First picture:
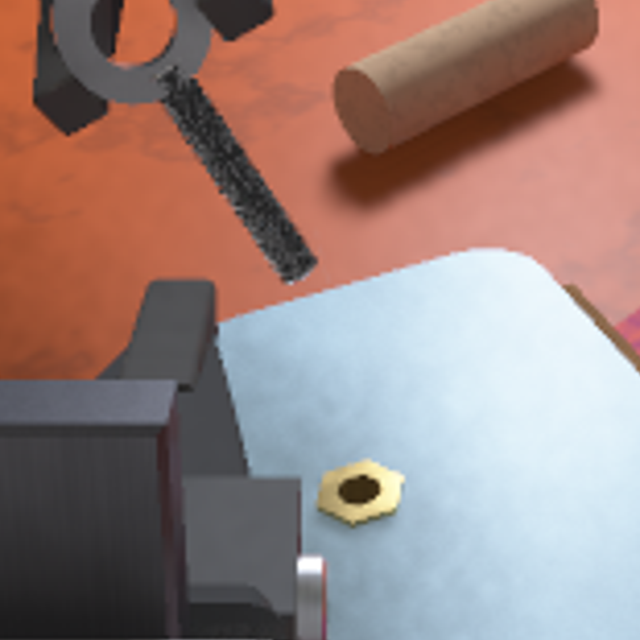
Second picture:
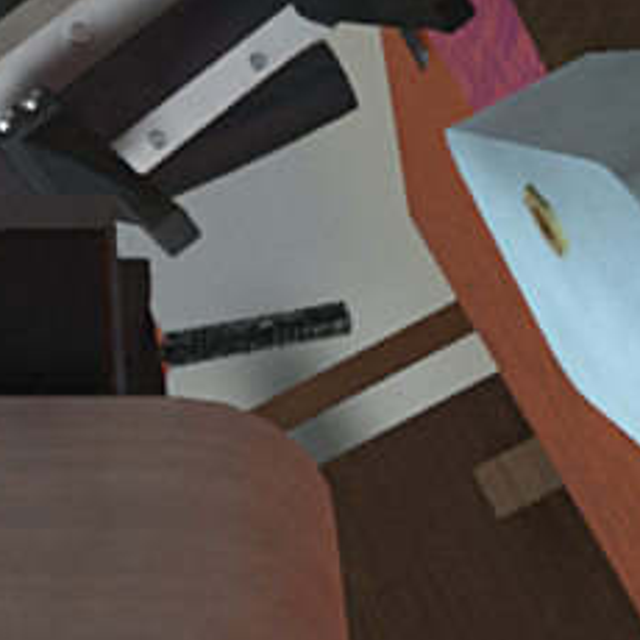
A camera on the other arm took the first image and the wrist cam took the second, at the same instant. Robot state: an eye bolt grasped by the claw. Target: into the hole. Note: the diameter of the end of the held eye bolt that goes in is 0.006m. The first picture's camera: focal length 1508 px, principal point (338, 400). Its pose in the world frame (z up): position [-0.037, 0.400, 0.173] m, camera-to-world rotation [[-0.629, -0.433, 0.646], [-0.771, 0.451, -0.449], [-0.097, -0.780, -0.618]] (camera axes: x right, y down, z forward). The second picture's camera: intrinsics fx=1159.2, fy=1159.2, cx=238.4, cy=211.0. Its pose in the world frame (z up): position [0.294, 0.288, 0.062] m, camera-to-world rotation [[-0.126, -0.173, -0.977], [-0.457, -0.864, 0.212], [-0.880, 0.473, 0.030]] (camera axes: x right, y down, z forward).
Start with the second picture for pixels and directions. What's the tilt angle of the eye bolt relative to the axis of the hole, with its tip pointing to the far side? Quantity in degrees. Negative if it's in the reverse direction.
+22
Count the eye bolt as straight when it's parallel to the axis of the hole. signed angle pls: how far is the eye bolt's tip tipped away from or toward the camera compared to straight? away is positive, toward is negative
+22°
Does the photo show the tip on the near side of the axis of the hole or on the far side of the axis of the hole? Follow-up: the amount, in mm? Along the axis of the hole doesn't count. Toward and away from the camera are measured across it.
6.4 mm to the near side
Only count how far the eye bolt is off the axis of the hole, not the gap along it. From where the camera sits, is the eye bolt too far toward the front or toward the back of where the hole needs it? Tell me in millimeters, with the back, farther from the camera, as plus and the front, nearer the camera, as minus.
-6.4 mm
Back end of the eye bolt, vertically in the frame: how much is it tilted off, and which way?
16°, up
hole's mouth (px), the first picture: (359, 490)
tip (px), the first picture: (300, 272)
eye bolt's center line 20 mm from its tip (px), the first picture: (219, 152)
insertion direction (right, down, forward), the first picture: [0.10, 0.78, 0.62]
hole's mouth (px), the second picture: (542, 223)
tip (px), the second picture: (346, 318)
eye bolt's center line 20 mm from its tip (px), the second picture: (228, 339)
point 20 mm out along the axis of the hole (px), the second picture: (436, 280)
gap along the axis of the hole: 36.2 mm
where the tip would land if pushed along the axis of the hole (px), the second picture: (545, 211)
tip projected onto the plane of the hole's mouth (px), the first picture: (327, 472)
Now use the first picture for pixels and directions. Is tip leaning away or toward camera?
toward
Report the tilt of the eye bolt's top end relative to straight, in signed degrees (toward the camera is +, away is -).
-11°
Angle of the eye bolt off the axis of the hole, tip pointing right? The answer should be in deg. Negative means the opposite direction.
+25
